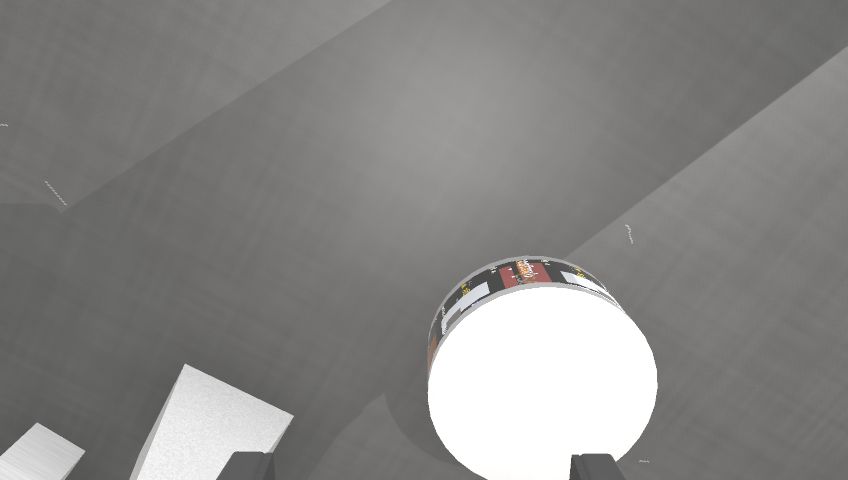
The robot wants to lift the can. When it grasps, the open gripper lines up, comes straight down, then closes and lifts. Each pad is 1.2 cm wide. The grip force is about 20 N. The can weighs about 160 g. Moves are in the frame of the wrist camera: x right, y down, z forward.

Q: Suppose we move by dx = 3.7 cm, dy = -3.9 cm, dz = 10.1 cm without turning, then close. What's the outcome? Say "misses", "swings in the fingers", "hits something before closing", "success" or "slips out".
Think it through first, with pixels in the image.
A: Open fingertips: (437, 268) and (598, 269)
Their height above the table: 1.1 cm
Way in: a finger hits the can at (617, 308).
Answer: hits something before closing
